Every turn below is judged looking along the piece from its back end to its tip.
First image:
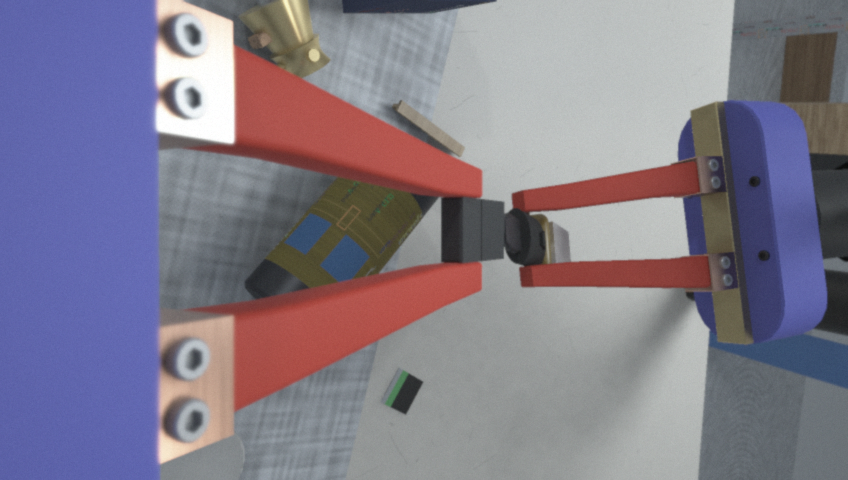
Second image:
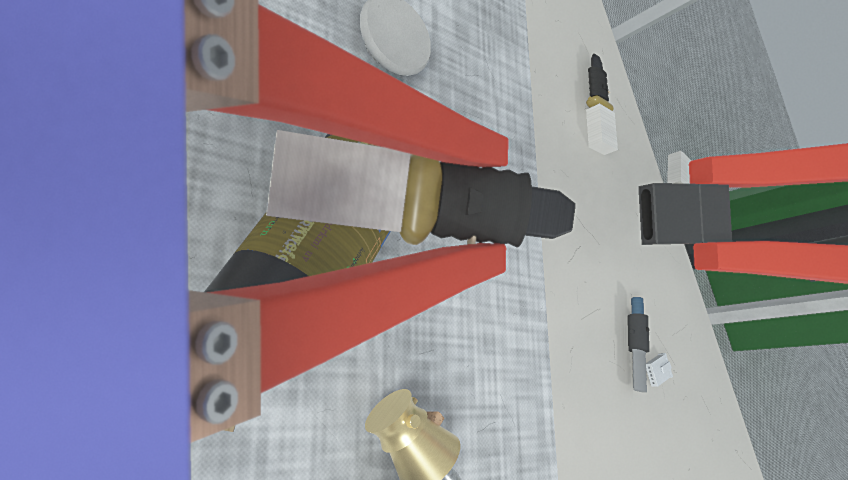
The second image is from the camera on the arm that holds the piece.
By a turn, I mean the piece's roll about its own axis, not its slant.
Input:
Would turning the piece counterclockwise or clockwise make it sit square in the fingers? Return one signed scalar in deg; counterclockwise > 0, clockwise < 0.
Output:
0
